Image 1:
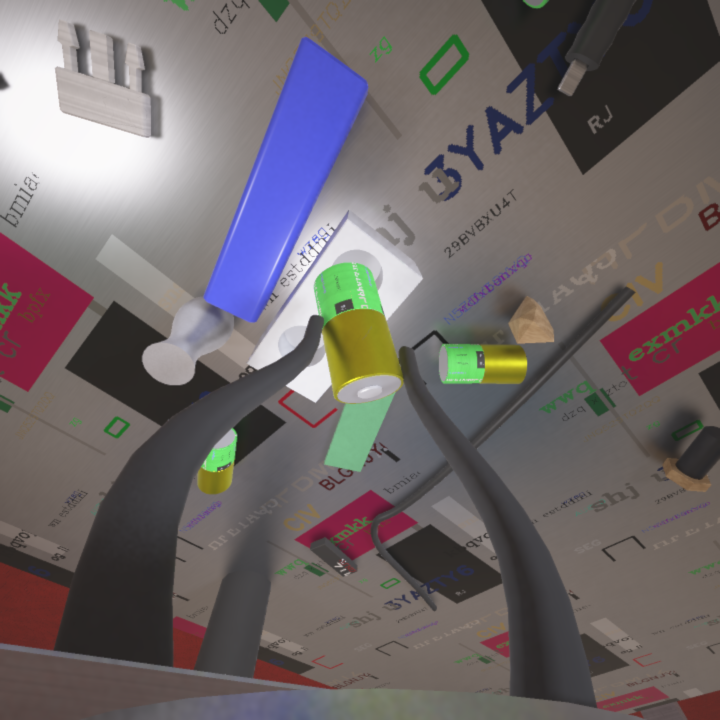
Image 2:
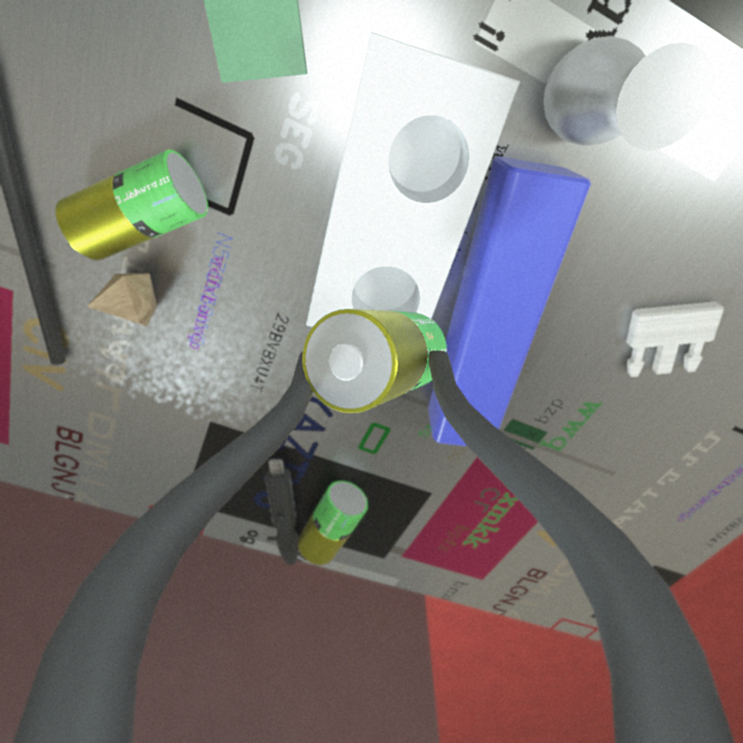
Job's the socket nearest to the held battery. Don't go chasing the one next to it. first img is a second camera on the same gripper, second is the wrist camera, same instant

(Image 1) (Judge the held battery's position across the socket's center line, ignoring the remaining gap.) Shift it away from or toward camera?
Away
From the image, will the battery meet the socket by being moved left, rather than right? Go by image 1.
No
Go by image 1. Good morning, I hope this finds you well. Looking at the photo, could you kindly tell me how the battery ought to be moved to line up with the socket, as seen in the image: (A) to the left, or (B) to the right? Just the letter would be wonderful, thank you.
B
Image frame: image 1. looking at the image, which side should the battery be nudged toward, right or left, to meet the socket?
right
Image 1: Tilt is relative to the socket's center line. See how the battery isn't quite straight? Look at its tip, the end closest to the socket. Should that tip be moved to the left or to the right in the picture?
Right
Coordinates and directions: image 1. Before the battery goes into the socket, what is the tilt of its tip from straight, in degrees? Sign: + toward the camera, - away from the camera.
+31°
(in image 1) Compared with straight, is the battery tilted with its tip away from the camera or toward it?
It's tilted with its tip toward the camera.
